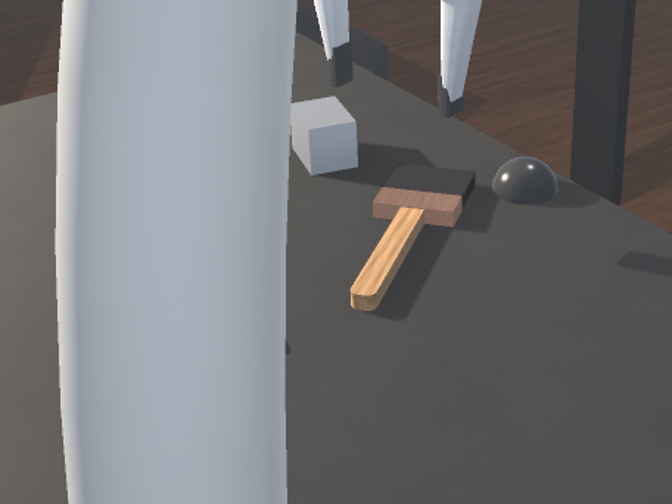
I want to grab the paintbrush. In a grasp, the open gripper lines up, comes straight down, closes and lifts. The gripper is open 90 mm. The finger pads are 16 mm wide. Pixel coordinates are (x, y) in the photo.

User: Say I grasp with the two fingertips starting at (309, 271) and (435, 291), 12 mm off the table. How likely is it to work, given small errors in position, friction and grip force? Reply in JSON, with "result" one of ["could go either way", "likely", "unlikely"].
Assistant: {"result": "could go either way"}
